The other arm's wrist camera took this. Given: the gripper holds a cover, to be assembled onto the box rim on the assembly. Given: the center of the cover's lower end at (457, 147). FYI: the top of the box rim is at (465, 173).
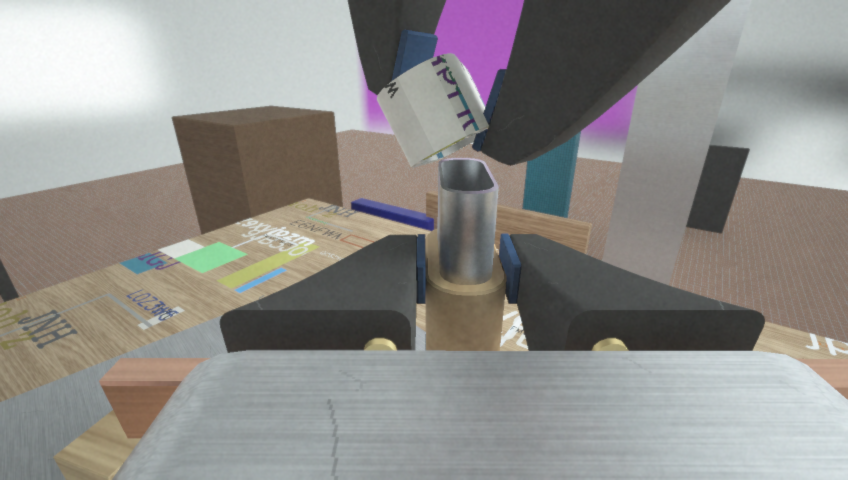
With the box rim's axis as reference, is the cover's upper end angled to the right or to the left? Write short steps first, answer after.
Leading end at (457, 147)
10 mm back along its center line: (439, 110)
If it were straight, that would be at (459, 105)
The difference has a component of 19.5 px to the left
At about 4.12 px/mm, that's 19.5 / 4.12 = 4.7 mm
Its upper end leans asin(4.7 / 10) = 28° that way, so its leading end points to the right
Answer: Left
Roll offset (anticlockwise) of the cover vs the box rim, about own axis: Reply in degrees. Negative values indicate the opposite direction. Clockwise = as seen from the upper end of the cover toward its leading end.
-11
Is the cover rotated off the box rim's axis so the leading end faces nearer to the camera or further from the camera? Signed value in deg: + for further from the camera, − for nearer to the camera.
-14
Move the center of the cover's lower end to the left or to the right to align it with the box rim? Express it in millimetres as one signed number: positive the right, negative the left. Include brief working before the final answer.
Leading end at (457, 147), box rim at (465, 173)
Gap along the axis ≈ 6.9 mm
Pushed straight on, it lands at (456, 174)
Its miss has a component of 8.3 px to the left
Scale that way ≈ 3.9 px/mm
Offset = 8.3 / 3.9 = 2.1 mm
Answer: 2.1
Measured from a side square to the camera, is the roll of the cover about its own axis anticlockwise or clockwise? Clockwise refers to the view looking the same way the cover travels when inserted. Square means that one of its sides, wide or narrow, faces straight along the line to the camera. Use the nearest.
Clockwise
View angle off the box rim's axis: 75 deg
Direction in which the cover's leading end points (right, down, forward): [0.46, 0.88, 0.11]
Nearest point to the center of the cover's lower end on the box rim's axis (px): (466, 146)
